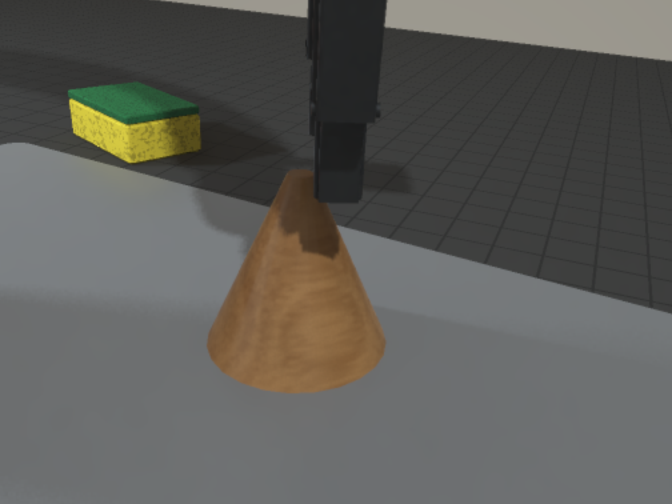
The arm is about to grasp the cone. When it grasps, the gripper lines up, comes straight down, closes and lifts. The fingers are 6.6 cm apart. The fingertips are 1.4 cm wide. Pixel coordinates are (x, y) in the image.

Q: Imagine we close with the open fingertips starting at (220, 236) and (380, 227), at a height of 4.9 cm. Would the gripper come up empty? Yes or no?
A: No
